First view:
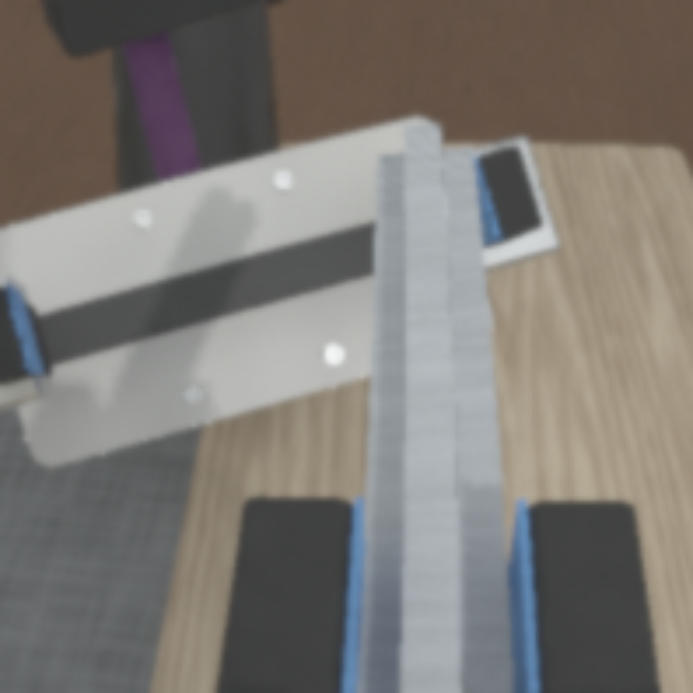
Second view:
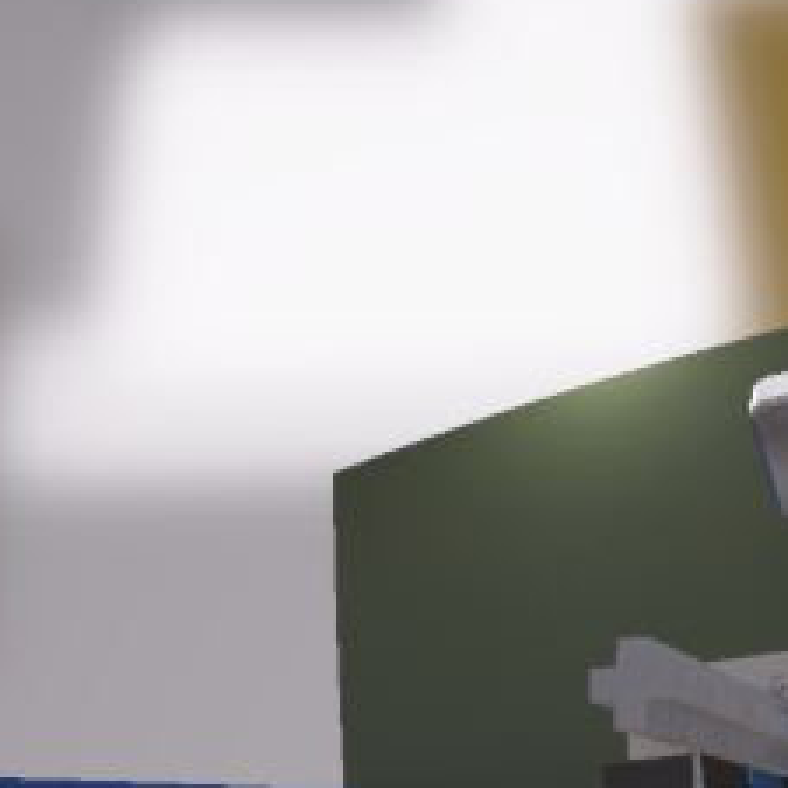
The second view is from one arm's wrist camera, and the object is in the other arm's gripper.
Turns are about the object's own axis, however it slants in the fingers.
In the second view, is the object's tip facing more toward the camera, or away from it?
Toward
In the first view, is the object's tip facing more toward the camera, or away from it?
Away
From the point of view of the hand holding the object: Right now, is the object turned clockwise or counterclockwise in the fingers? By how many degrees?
6 degrees counterclockwise
